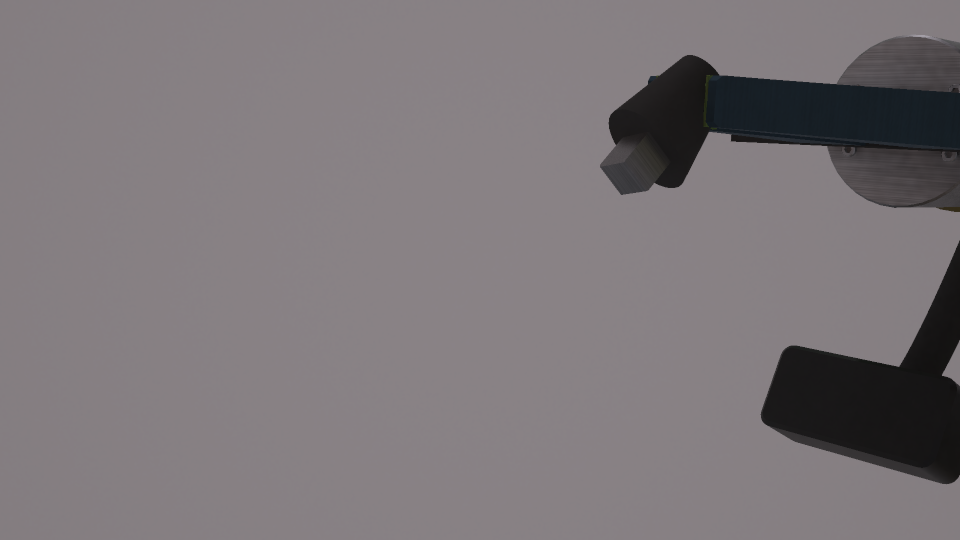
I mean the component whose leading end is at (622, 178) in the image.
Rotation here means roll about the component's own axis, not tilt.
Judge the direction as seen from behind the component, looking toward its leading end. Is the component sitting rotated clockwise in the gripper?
yes

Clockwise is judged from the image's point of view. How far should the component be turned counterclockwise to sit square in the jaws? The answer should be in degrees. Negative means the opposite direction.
-13

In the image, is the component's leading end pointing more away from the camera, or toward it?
toward
